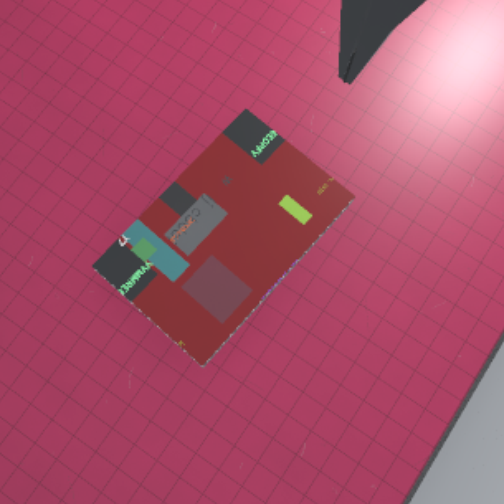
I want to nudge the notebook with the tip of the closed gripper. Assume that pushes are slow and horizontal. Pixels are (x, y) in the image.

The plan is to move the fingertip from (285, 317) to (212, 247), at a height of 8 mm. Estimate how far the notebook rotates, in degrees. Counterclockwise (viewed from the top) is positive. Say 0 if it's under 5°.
-10
